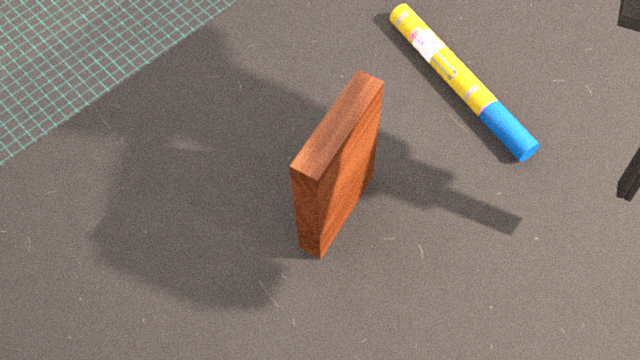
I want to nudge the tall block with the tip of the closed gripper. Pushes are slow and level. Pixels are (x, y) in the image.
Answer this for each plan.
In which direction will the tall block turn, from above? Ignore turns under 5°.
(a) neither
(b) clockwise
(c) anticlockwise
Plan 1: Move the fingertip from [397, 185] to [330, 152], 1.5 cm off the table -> c
